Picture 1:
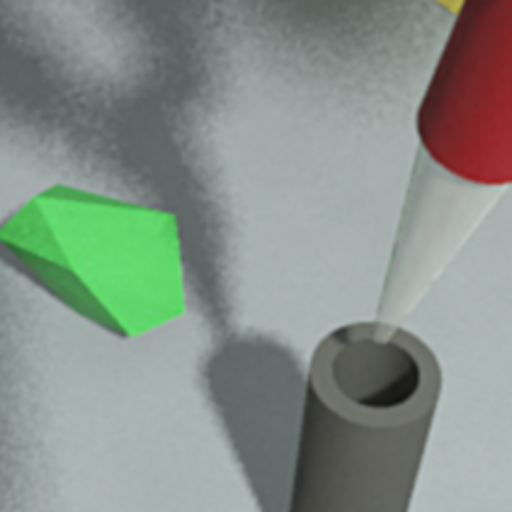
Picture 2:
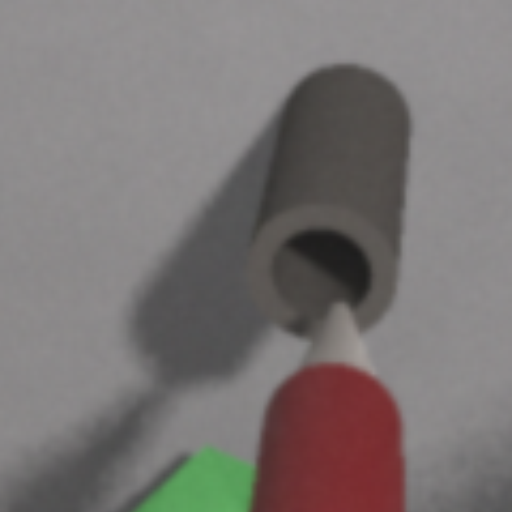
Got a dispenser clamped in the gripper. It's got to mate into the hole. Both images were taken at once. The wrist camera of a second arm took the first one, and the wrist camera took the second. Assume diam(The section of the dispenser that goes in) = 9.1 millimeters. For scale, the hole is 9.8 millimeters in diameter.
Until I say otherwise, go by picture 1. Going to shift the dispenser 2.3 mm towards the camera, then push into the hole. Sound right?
No. That move goes the wrong way. Swing the dispenser's rear end 8.6° left and 6.5° away from the camera, pivoting on its tip. Move the dispenser 2.3 mm away from the camera. Then slide it straight in.
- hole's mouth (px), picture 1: (376, 372)
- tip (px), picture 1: (379, 335)
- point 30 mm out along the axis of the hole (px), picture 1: (416, 171)
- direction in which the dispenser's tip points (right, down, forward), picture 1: [-0.18, 0.45, 0.88]
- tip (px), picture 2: (339, 311)
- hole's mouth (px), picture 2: (321, 274)
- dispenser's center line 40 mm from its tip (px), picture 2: (330, 463)
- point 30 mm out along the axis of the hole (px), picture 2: (296, 430)
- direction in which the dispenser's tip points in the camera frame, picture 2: [0.11, -0.14, 0.98]
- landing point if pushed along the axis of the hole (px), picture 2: (345, 270)
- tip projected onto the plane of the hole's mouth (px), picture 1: (369, 388)
